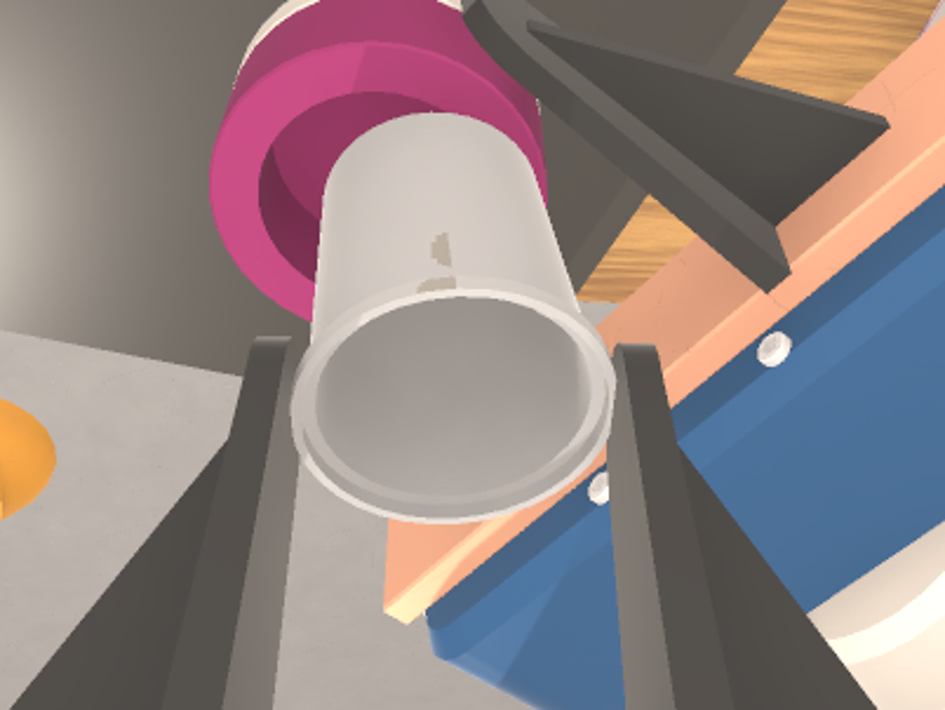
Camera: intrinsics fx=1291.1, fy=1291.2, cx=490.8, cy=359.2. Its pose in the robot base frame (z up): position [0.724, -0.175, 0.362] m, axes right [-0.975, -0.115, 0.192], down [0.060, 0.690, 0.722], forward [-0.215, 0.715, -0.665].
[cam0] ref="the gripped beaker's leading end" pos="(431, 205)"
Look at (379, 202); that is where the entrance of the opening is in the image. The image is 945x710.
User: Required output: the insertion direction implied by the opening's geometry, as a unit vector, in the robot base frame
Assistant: [-0.19, 0.15, -0.97]
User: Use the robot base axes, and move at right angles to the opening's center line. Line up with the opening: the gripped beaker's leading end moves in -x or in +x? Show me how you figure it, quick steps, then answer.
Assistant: Move right ≈ -6.6 mm, along [-0.98, -0.01, 0.20]
Move away from the camera ≈ 1.3 mm, along [0.02, 0.99, 0.15]
x: -6.6 × -0.98 + 1.3 × 0.02 = 6.5 mm
=> +x
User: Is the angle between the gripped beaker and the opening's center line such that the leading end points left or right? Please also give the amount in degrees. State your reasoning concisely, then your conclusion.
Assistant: Leading end at (431, 205)
30 mm back along its center line: (450, 367)
If it were straight, that would be at (424, 349)
The difference has a component of 27.3 px right
At about 9.33 px/mm, that's 27.3 / 9.33 = 2.9 mm
Its tail end leans asin(2.9 / 30) = 6° that way, so its leading end points left
=> 6° left
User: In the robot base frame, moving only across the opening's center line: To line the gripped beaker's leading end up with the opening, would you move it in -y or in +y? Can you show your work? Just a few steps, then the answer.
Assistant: Move right ≈ -6.6 mm, along [-0.98, -0.01, 0.20]
Move away from the camera ≈ 1.3 mm, along [0.02, 0.99, 0.15]
y: -6.6 × -0.01 + 1.3 × 0.99 = 1.4 mm
=> +y
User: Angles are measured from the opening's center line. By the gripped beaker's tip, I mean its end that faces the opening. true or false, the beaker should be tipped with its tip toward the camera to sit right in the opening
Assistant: false
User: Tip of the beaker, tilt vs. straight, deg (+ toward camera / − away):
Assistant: 4°
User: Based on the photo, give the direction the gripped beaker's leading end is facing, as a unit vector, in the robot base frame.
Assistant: [-0.10, 0.08, -0.99]
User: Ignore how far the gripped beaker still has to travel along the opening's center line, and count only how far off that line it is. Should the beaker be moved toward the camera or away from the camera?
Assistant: away from the camera
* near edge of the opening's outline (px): (386, 92)
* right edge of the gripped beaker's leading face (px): (536, 208)
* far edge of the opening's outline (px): (372, 300)
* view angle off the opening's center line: 31°
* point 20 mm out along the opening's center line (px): (369, 291)
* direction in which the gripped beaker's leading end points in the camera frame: [-0.10, -0.67, 0.74]
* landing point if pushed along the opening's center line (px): (431, 198)
